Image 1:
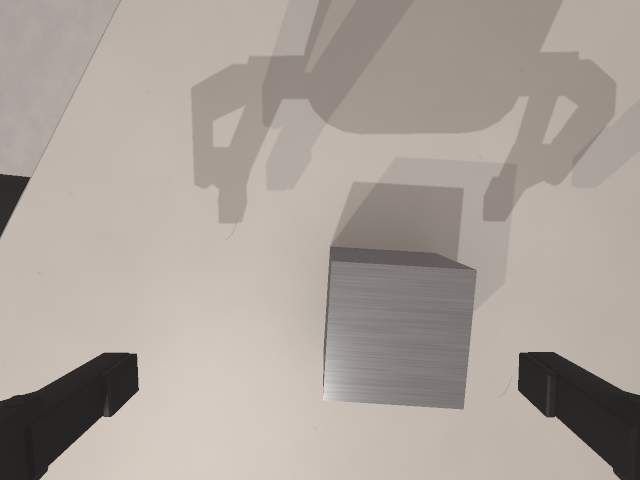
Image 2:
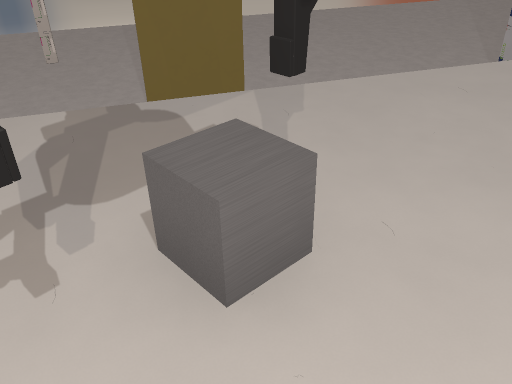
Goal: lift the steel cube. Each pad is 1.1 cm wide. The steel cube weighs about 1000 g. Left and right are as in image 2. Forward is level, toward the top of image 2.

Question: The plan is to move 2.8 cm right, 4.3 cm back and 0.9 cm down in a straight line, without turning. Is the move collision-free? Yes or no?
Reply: Yes
